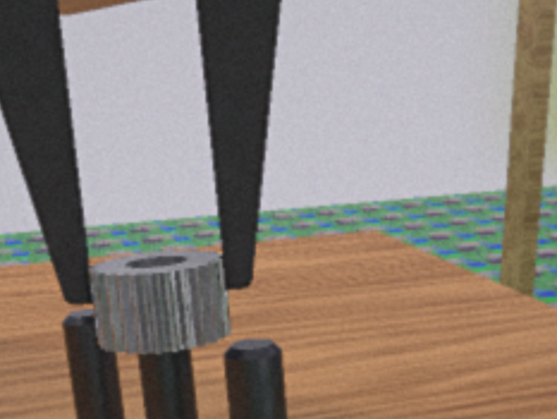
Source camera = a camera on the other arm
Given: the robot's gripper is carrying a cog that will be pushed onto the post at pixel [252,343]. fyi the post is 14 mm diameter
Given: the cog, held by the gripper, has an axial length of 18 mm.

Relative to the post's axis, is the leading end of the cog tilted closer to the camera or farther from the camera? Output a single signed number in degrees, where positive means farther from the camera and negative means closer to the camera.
0
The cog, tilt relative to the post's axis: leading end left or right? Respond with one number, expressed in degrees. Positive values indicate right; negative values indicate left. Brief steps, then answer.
Leading end at (165, 336)
10 mm back along its center line: (160, 295)
If it were straight, that would be at (160, 295)
The difference has a component of 0.0 px left
At about 4.32 px/mm, that's 0.0 / 4.32 = 0.0 mm
Its tail end leans asin(0.0 / 10) = 0° that way
Final answer: 0
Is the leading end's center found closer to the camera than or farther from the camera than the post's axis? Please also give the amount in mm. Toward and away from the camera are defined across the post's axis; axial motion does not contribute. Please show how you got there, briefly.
Leading end at (165, 336), post at (252, 343)
Gap along the axis ≈ 2.6 mm
Pushed straight on, it lands at (166, 347)
Its miss has a component of 4.8 px farther from the camera
Scale that way ≈ 1.05 px/mm
Offset = 4.8 / 1.05 = 4.6 mm
Final answer: 4.6 mm farther
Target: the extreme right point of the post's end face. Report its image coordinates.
(273, 341)
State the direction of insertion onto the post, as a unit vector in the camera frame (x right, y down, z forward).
[0.08, 0.95, 0.31]
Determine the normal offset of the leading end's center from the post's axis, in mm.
20.5
